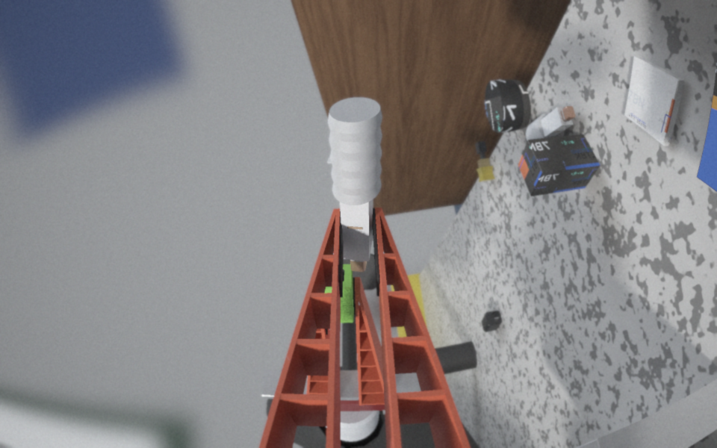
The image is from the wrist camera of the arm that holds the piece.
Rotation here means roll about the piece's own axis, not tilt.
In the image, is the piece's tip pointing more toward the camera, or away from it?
away
